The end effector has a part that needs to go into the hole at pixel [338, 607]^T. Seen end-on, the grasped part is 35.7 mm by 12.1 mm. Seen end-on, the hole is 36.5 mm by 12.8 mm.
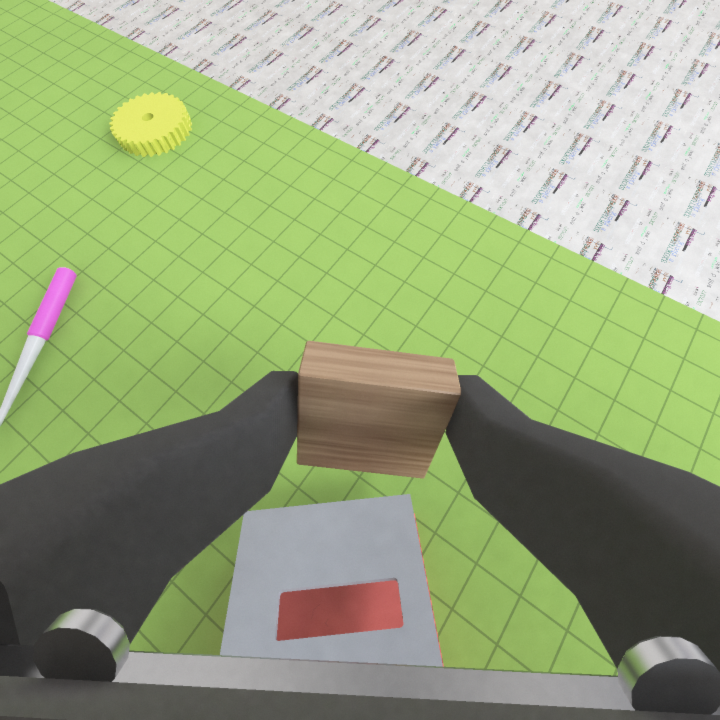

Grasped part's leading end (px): [361, 453]
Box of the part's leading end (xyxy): [296, 429, 424, 479]
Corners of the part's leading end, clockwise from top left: [303, 429], [421, 443], [424, 479], [296, 465]
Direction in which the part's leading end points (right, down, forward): [-0.12, 0.74, 0.66]
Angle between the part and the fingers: 62 deg
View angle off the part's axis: 35 deg
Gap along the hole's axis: 35 mm
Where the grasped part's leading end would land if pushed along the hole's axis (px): [369, 513]
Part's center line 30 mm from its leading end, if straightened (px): [353, 378]

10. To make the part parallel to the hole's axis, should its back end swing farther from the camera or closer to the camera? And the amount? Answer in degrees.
Farther, 3 deg

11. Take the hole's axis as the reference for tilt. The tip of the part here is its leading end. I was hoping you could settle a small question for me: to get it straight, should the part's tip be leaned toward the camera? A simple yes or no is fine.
Yes

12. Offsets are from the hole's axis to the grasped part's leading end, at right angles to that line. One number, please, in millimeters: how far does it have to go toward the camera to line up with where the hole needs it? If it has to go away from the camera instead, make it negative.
+26 mm

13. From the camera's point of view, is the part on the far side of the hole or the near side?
The far side

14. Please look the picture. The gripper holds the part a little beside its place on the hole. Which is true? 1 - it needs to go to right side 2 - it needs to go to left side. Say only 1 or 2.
2

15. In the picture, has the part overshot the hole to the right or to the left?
It has overshot to the right.

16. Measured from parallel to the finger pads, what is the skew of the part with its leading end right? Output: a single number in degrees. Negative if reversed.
-7

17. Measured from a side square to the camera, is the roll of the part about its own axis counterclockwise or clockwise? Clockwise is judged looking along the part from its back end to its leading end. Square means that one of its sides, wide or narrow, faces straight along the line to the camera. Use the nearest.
Counterclockwise

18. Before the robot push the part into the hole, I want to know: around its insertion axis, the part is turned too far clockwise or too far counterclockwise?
Too far clockwise
